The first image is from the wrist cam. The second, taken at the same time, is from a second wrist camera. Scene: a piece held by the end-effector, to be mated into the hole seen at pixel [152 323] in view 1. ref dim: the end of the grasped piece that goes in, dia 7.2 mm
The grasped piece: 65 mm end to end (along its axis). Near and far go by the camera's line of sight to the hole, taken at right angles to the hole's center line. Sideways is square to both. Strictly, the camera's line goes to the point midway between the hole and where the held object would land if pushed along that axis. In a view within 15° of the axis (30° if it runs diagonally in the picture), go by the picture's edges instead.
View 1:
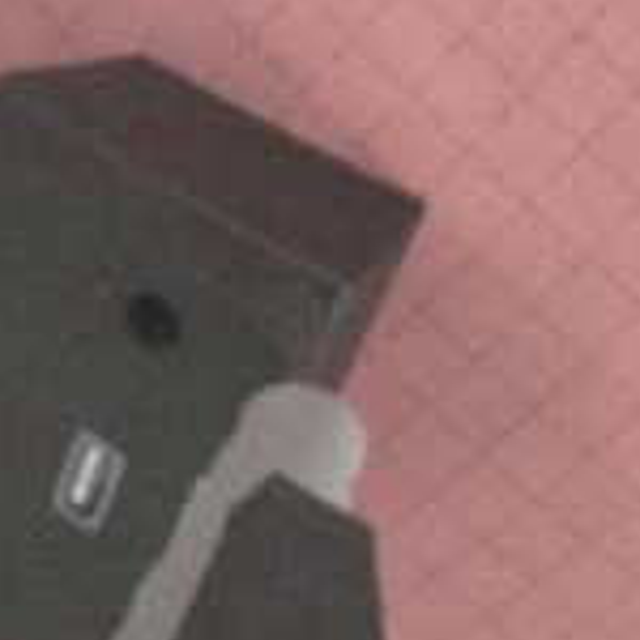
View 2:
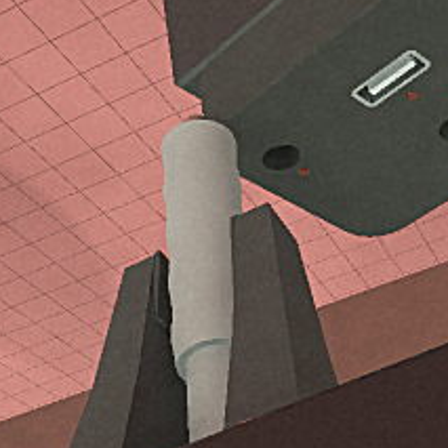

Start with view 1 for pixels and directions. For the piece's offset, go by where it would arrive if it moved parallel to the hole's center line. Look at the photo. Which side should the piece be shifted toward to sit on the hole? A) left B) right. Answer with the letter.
A

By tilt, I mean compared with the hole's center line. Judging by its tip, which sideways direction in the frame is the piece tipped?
Left
